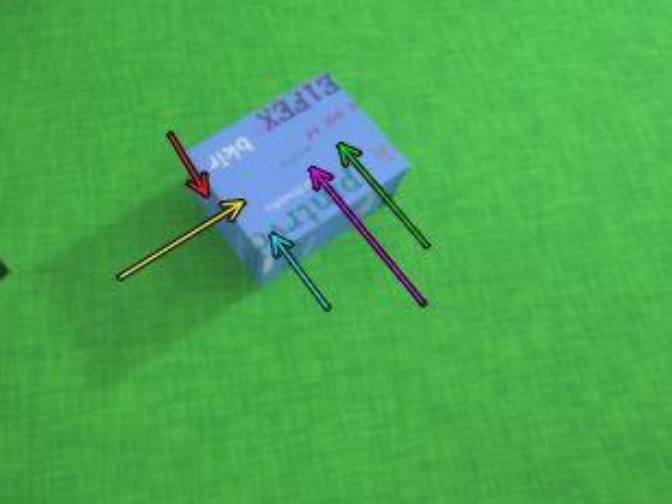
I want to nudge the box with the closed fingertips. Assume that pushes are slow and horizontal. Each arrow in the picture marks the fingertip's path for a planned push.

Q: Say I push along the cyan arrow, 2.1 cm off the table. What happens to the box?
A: It slides, and turns clockwise by about 15° (seen from above).
